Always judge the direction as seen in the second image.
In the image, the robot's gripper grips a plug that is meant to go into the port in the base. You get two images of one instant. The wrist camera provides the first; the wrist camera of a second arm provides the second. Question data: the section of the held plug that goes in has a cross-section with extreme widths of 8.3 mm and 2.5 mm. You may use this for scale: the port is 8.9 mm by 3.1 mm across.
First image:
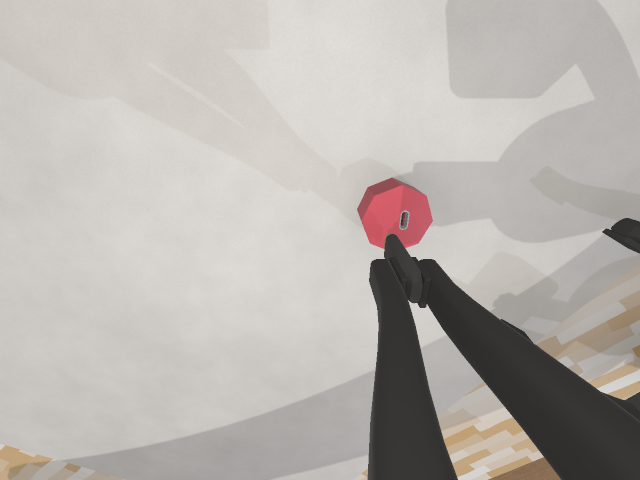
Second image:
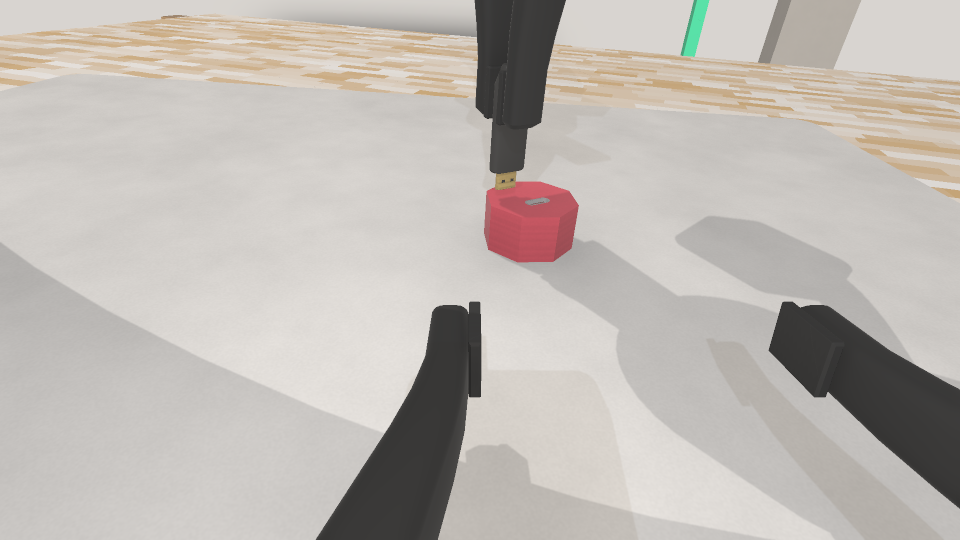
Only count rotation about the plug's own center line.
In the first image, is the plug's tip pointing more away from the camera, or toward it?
away
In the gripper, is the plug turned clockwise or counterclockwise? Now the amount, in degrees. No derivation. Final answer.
0.0 degrees
